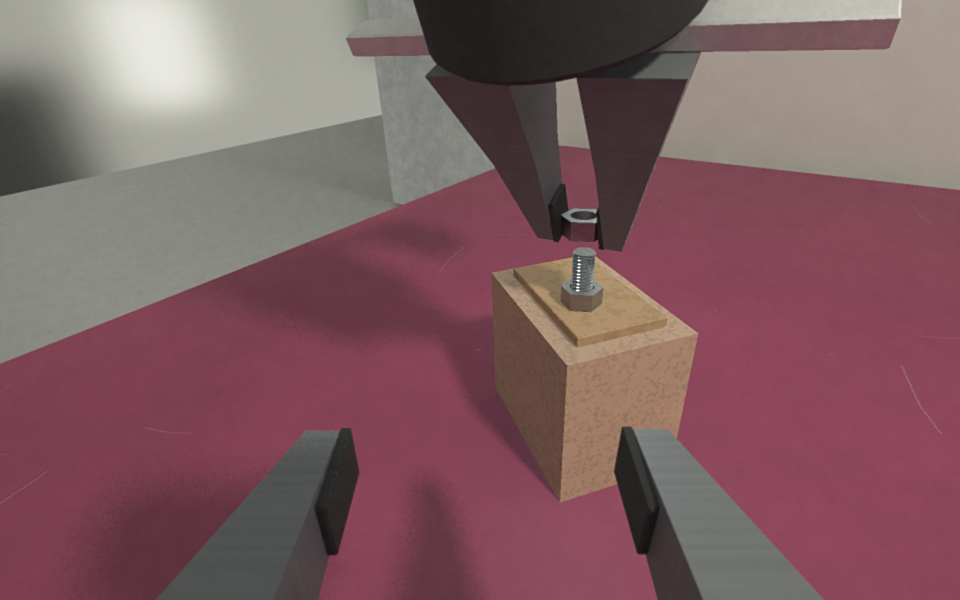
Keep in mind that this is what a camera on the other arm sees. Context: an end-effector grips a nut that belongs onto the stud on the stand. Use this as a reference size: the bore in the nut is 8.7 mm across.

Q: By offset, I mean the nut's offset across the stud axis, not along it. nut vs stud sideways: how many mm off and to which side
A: 1 mm, left
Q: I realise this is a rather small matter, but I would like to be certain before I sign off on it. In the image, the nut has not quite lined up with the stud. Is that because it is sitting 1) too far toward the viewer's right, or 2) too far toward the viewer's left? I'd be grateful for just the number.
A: 2
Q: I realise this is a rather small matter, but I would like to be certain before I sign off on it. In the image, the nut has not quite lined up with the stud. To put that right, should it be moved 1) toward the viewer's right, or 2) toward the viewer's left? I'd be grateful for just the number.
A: 1
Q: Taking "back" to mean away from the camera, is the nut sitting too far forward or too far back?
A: too far forward
